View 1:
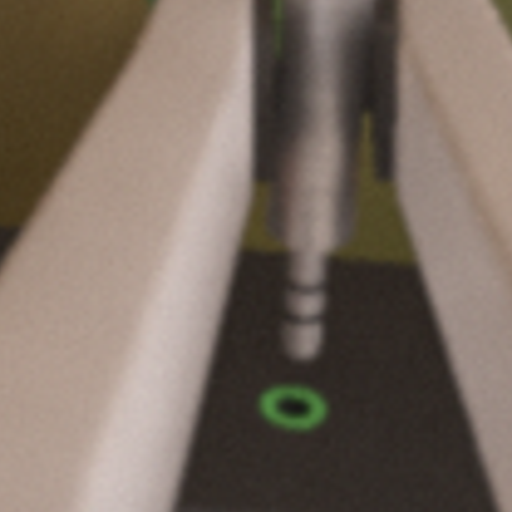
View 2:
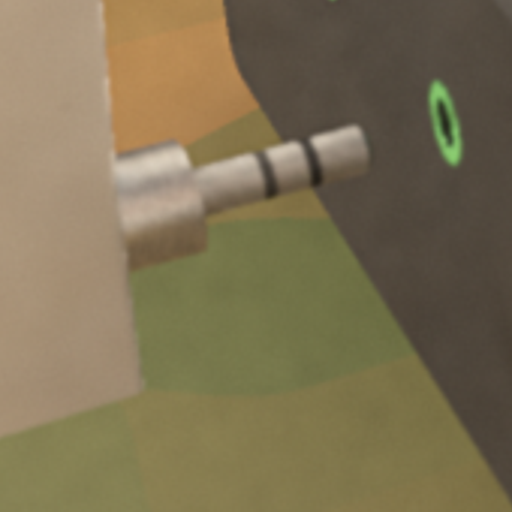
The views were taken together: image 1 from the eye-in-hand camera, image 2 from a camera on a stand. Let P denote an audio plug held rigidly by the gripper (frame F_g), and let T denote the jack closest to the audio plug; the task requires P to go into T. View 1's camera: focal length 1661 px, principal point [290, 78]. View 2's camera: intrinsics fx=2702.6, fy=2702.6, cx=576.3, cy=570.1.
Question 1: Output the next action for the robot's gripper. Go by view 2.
It's lined up and straight, so slide it straight in.
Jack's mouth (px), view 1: [293, 407]
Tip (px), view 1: [299, 351]
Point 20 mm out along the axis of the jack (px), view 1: [316, 233]
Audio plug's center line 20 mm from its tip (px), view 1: [314, 171]
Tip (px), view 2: [367, 147]
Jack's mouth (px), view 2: [445, 123]
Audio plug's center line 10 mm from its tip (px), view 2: [240, 181]
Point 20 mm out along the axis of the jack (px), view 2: [187, 183]
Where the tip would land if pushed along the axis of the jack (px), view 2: [446, 129]
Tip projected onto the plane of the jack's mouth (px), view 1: [293, 403]
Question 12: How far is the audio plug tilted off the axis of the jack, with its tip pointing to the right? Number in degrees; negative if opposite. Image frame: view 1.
+2.5
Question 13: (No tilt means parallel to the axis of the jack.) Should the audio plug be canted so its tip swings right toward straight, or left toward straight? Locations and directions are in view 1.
Left
